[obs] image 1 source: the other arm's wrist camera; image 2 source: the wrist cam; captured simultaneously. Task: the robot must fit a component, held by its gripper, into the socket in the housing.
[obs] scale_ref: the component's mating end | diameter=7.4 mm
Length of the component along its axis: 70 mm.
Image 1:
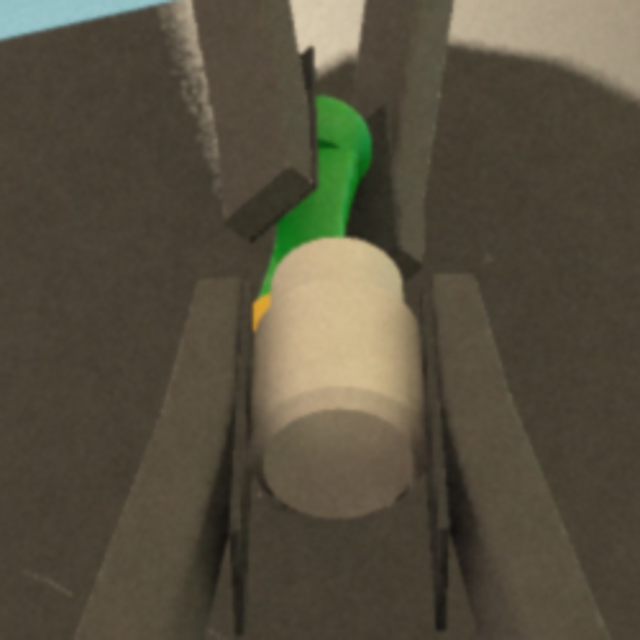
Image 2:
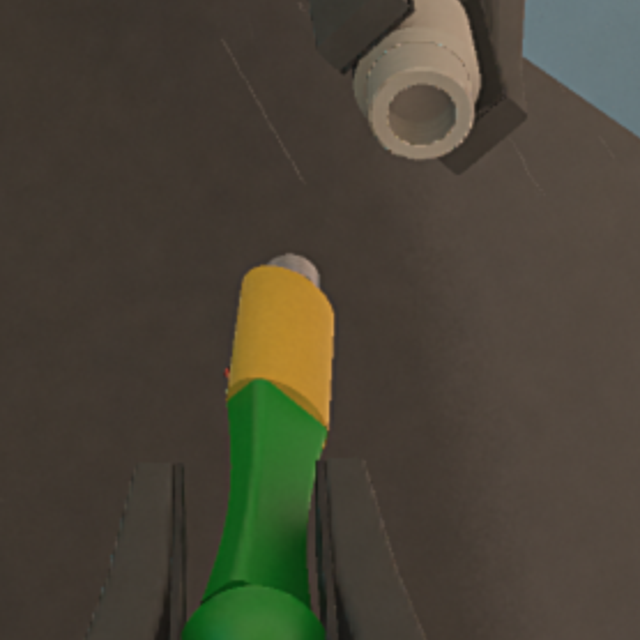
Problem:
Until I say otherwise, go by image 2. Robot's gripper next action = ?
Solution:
Tilt the component's rear end 3 degrees right, pivoting on its tip. Move the component 17.9 mm right and 22.2 mm closer to the camera. Then push it straight in.
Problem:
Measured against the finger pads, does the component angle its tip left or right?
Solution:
Right
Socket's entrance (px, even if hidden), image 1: (336, 286)
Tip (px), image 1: (291, 488)
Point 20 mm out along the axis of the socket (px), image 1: (335, 165)
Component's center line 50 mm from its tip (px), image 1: (312, 213)
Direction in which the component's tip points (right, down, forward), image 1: [0.00, 0.46, -0.89]
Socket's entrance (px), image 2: (421, 115)
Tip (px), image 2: (290, 277)
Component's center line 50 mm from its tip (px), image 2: (264, 549)
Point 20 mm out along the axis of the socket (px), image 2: (434, 200)
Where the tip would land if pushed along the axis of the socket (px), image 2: (290, 275)
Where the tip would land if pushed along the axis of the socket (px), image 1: (291, 491)
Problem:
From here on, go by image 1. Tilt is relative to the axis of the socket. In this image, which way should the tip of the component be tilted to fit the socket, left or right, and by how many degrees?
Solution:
Right, 2 degrees
